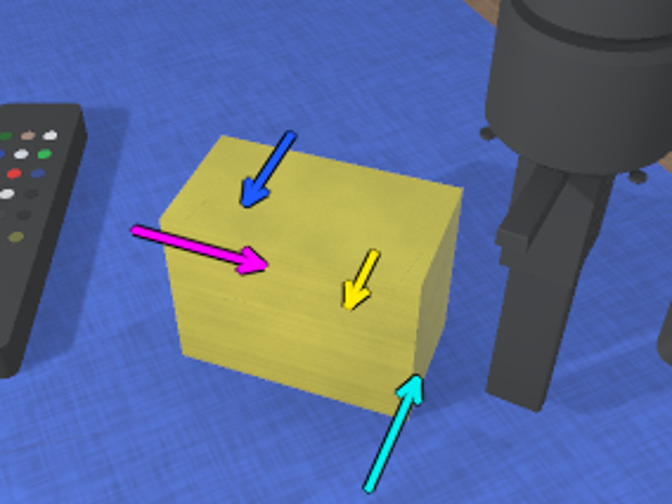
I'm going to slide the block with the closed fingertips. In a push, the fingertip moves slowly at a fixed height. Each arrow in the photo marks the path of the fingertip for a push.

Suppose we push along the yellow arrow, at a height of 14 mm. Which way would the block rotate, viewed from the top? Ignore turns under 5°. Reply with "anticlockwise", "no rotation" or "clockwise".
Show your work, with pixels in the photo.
The push goes from [374, 253] to [348, 305].
In the photo, it goes mostly down.
The center of mass is at [313, 277]. Projected to the push's height, it's at [314, 318].
The push's line passes right of the center of mass.
Pushing down, right of the center of mass, turns it clockwise.
Answer: clockwise
